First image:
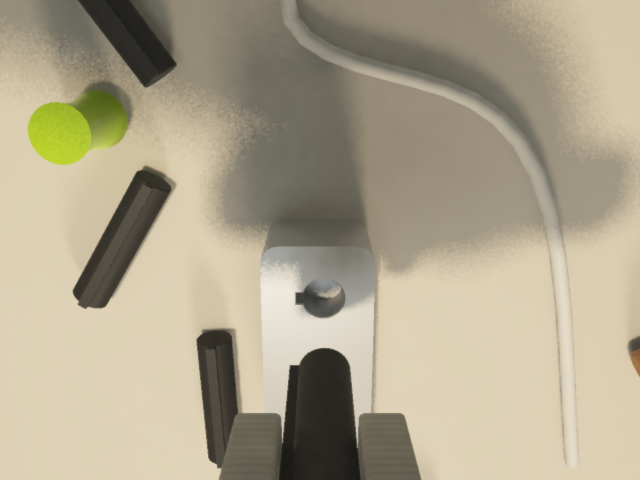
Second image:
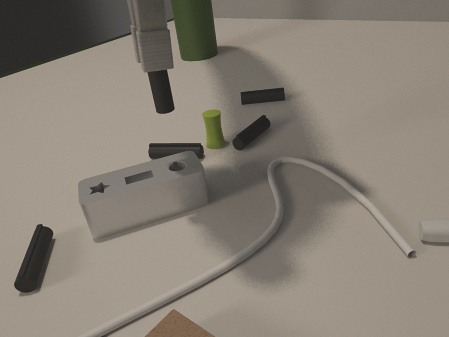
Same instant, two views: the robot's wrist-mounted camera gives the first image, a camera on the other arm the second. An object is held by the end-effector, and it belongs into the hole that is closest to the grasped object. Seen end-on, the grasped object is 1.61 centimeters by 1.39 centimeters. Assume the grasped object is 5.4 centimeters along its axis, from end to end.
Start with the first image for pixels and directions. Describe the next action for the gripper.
It's lined up and straight, so slide it straight in.
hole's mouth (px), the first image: (323, 298)
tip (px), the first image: (324, 370)
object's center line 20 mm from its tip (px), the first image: (324, 413)
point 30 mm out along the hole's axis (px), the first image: (324, 338)
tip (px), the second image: (165, 110)
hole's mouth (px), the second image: (177, 166)
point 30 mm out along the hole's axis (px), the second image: (170, 132)
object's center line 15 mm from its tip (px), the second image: (161, 91)
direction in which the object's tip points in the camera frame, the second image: [0.12, 0.85, 0.52]
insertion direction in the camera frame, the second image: [0.12, 0.85, 0.52]
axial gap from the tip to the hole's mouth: 49 mm
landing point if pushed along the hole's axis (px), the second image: (177, 166)
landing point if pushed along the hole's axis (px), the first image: (323, 298)
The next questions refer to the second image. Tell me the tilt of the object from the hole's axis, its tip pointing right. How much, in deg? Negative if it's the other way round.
0
